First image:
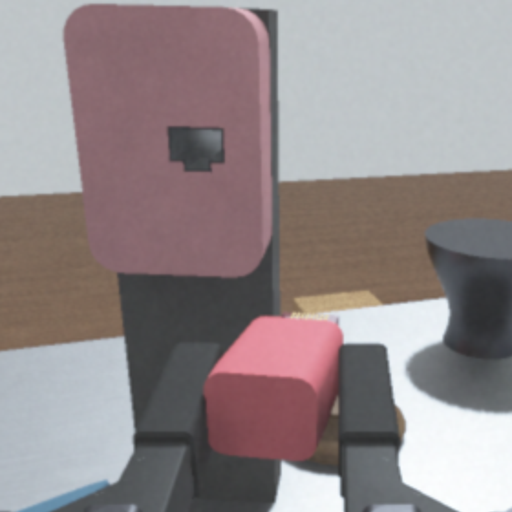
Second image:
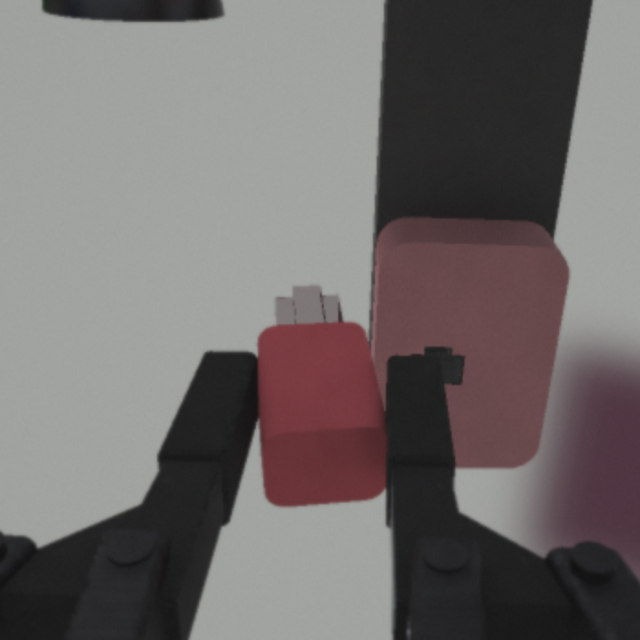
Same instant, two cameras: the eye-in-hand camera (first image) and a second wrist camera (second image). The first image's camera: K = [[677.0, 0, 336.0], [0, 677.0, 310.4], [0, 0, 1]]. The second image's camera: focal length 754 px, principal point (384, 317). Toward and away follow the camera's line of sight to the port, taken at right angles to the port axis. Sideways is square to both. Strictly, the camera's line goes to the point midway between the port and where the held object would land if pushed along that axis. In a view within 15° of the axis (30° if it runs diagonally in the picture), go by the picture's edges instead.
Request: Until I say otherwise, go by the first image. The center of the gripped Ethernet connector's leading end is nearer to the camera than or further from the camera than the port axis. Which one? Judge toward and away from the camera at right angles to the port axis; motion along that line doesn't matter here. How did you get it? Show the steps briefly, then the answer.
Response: The first image: leading end at (311, 328), port at (196, 144)
The second image: leading end at (306, 310), port at (436, 369)
Let g be the gap along the axis, d the offset away from the first image's camera, and s the offset to the right in the first image
s ≈ 42.2 mm
In the first image it looks 2.7 mm out along the axis: 0.29 g + 0.86 d - 0.42 s = 2.7
In the second image it looks -15.4 mm out along the axis: 0.53 g - 0.61 d - 0.59 s = -15.4
Solving: g = 32.6 mm, d = 12.8 mm
So: further
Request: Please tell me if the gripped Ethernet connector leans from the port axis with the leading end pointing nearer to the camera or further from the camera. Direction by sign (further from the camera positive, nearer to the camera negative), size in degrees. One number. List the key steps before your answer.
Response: Leading end at (311, 328)
30 mm back along its center line: (278, 385)
If it were straight, that would be at (298, 401)
The difference has a component of 3.3 px nearer to the camera
At about 5.22 px/mm, that's 3.3 / 5.22 = 0.6 mm
Its back end leans asin(0.6 / 30) = 1° that way, so its leading end points further from the camera
So: +1
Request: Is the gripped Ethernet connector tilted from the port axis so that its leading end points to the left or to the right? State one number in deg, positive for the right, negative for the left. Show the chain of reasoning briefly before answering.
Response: Leading end at (311, 328)
30 mm back along its center line: (278, 385)
If it were straight, that would be at (298, 401)
The difference has a component of 24.7 px to the left
At about 5.82 px/mm, that's 24.7 / 5.82 = 4.2 mm
Its back end leans asin(4.2 / 30) = 8° that way, so its leading end points to the right
So: +8
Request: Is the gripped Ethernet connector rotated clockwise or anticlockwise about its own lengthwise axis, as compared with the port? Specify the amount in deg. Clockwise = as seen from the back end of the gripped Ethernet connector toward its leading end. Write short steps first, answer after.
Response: Across its leading end, its midline runs from (284, 326) to (339, 329)
Matched to the port, that would run from (284, 325) to (339, 330)
So it's rolled about 1° anticlockwise
So: anticlockwise, 1 degree
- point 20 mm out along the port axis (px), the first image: (174, 160)
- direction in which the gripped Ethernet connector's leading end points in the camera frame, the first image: [0.15, -0.30, 0.94]
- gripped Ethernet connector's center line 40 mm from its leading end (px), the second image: (325, 459)
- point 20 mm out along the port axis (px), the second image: (445, 416)
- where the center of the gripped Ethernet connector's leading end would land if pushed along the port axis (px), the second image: (313, 245)
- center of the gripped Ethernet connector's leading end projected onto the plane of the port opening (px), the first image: (321, 275)
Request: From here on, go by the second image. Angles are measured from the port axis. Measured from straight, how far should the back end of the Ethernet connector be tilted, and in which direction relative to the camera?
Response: 6°, toward the camera
